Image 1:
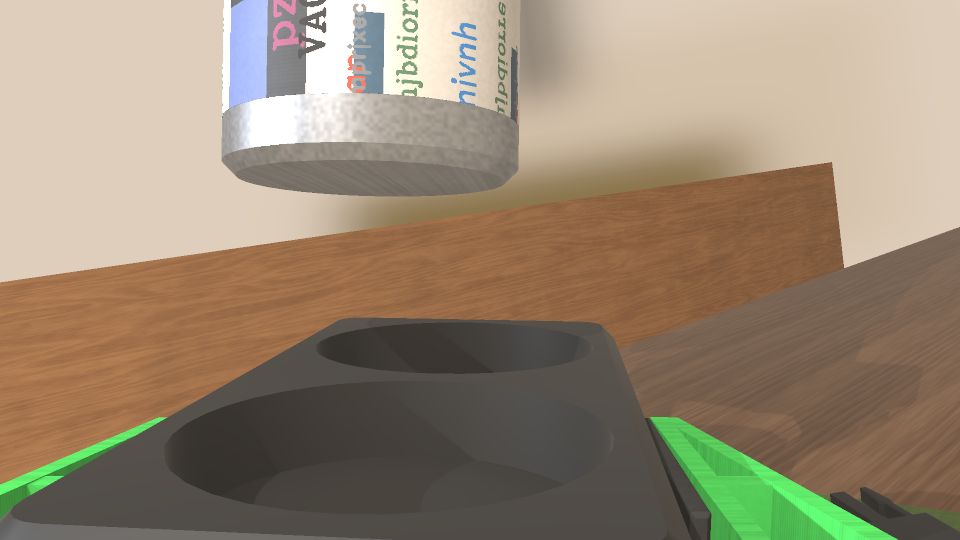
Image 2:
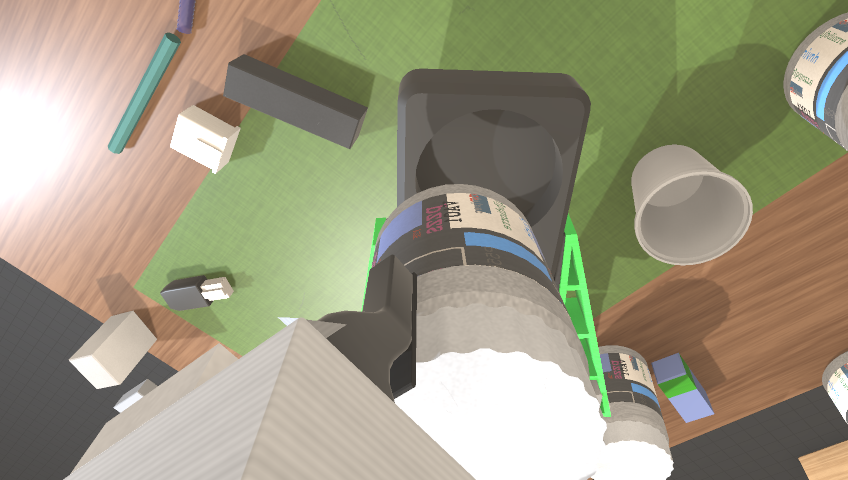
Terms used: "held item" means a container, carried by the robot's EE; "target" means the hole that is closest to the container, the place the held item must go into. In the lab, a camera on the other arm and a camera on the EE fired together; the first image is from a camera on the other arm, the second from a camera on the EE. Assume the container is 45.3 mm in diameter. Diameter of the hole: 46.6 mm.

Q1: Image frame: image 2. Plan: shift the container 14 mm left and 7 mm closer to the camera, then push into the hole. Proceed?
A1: No. That move goes the wrong way. Swing the container's back end 7° farther from the camera, pivoting on its leading end. Move the container 14 mm right and 7 mm closer to the camera. Then slide it straight in.
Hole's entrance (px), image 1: (455, 343)
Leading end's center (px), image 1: (373, 181)
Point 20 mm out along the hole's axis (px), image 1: (455, 226)
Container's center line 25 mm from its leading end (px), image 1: (375, 22)
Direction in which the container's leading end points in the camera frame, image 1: [-0.01, 1.00, -0.03]
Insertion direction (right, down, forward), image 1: [0.00, 1.00, 0.09]
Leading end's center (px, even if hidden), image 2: (454, 256)
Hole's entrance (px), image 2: (488, 181)
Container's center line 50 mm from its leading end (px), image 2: (469, 378)
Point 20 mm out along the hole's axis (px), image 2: (496, 213)
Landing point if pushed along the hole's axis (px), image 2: (450, 208)
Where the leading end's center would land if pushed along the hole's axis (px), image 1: (374, 353)
